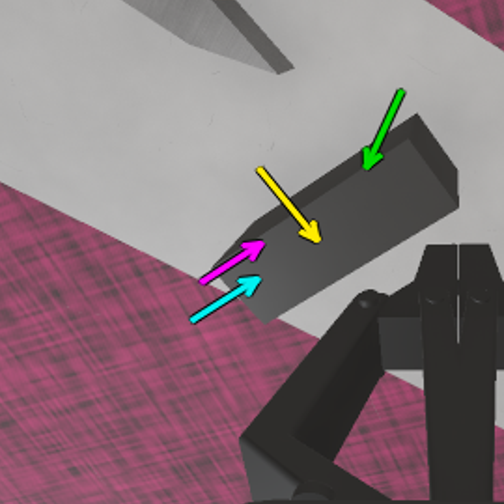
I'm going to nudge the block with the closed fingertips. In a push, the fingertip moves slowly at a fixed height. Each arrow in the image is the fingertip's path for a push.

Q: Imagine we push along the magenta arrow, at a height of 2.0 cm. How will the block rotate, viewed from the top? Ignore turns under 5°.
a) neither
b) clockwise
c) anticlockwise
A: a
